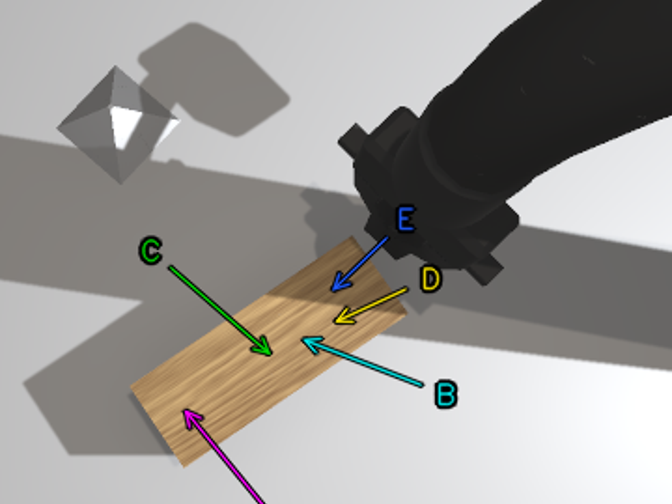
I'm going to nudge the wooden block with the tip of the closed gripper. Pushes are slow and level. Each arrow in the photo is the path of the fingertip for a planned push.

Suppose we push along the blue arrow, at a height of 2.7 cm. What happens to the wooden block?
It slides along with almost no turn.
